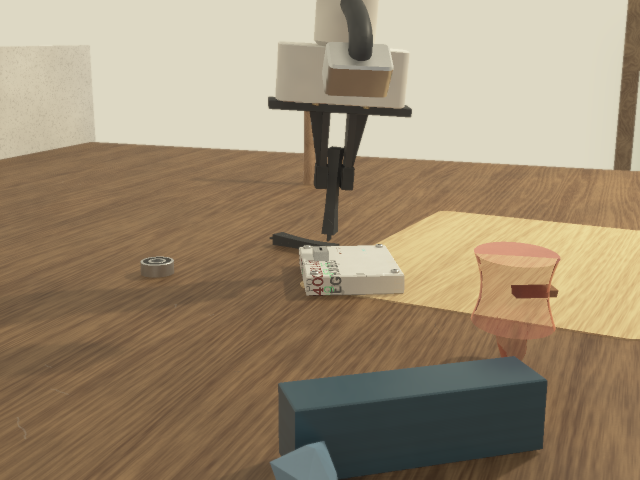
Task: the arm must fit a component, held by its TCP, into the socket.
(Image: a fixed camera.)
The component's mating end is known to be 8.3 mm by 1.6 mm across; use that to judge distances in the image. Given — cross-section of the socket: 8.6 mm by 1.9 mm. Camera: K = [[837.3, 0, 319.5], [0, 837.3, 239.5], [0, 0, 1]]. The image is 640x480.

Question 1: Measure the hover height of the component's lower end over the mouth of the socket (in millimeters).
3.7
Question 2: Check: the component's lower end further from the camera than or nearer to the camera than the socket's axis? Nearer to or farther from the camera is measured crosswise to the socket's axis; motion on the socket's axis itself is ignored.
Further
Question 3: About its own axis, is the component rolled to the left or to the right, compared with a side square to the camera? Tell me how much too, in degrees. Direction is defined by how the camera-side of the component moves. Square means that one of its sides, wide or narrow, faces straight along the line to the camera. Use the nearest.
Unclear from this view: probably between 29° left and 11° right. I'd look again from closer, or from another side.
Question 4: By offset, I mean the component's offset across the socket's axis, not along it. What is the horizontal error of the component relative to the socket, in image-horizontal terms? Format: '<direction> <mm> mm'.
right 5.8 mm
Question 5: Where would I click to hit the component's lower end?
(329, 240)
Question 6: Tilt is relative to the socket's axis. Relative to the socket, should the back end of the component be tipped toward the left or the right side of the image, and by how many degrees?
Toward the left side, 4 degrees
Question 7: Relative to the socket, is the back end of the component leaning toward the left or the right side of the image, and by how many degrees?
Toward the right side, 4 degrees
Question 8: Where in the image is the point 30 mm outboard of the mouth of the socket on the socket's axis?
(320, 207)
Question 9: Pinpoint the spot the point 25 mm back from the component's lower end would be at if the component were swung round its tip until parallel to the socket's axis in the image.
(329, 205)
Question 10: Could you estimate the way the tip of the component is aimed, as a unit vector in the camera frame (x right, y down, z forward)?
[-0.07, 0.96, 0.28]
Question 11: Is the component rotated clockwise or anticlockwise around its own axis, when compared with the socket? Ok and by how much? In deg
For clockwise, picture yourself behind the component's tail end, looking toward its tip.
Hard to tell from this view: somewhere between 46° clockwise and 6° clockwise. I'd look again from closer, or from another side.
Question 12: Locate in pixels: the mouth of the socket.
(320, 249)
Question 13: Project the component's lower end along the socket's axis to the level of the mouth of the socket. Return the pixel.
(329, 245)
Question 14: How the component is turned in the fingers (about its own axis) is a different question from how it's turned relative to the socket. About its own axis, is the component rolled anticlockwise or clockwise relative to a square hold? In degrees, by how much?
Unclear from this view: somewhere between 56° clockwise and 16° clockwise. I'd look again from closer, or from another side.
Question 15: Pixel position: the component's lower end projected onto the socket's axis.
(320, 243)
